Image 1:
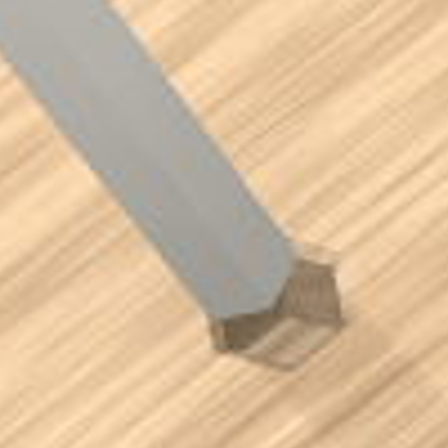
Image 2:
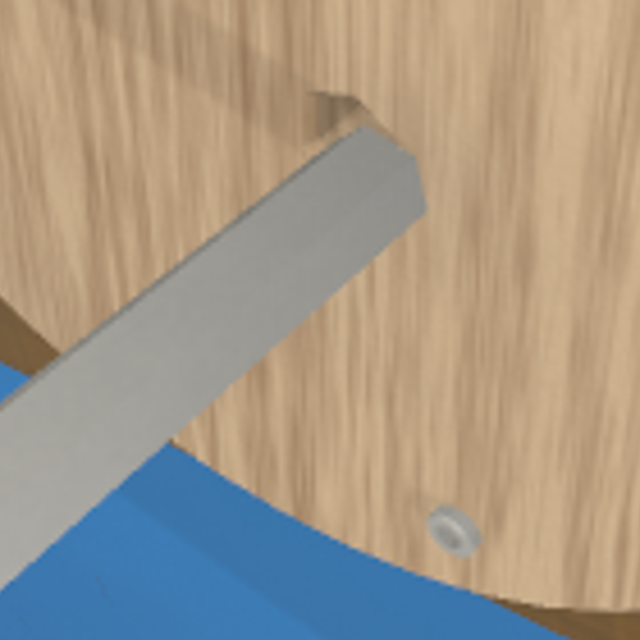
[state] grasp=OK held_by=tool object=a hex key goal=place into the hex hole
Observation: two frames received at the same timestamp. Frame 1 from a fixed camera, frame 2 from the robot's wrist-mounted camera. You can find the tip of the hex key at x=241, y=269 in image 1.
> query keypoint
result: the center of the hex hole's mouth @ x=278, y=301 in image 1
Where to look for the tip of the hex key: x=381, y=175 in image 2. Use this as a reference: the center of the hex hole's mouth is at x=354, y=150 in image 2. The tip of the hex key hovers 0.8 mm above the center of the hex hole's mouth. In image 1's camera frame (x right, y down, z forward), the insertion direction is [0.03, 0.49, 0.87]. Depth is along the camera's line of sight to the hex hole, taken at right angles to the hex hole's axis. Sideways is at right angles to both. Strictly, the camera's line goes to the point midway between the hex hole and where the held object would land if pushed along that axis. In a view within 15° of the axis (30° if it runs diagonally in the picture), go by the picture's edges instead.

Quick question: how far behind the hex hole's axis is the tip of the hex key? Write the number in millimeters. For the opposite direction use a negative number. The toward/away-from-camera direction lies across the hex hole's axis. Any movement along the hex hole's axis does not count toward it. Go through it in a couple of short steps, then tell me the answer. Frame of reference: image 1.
Image 1: tip at x=241, y=269, hex hole at x=278, y=301
Image 2: tip at x=381, y=175, hex hole at x=354, y=150
Let g be the gap along the axis, d the offset away from image 1's camera, and s the offset to the right in image 1
s ≈ -1.6 mm
In image 1 it looks 2.4 mm out along the axis: 0.51 g + 0.86 d = 2.4
In image 2 it looks -0.2 mm out along the axis: 0.86 g - 0.05 d + 0.51 s = -0.2
Solving: g = 0.8 mm, d = 2.3 mm
Answer: 2.3

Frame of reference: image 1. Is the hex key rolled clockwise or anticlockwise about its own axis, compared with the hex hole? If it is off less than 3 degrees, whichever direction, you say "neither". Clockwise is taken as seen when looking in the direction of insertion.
Anticlockwise

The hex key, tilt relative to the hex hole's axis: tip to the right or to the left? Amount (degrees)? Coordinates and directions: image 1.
12 degrees right

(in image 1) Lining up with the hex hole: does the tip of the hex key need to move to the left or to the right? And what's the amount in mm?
1.6 mm right
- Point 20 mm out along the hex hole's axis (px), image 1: x=229, y=124
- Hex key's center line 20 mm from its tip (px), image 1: x=121, y=113
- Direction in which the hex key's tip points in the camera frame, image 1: [0.23, 0.43, 0.87]
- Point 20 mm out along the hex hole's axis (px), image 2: x=102, y=361
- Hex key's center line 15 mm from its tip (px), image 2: x=219, y=310
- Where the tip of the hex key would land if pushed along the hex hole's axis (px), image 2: x=390, y=167
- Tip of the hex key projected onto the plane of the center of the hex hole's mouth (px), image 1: x=243, y=276
